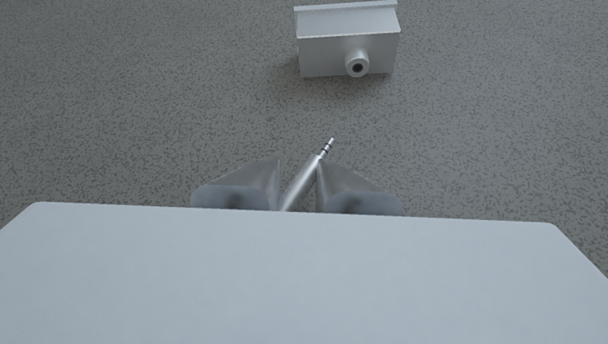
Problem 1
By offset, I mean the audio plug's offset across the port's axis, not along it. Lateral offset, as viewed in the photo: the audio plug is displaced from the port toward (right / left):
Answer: Left

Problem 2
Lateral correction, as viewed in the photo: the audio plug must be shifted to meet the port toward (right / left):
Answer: Right

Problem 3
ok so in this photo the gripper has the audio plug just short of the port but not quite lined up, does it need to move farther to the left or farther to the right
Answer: farther to the right

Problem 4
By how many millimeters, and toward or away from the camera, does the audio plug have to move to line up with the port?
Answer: 3.7 mm away from the camera.

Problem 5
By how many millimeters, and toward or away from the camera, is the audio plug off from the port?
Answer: 3.7 mm toward the camera.

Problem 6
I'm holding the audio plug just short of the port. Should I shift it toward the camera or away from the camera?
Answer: I should shift it away from the camera.

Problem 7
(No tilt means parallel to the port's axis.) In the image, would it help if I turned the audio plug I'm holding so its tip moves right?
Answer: No
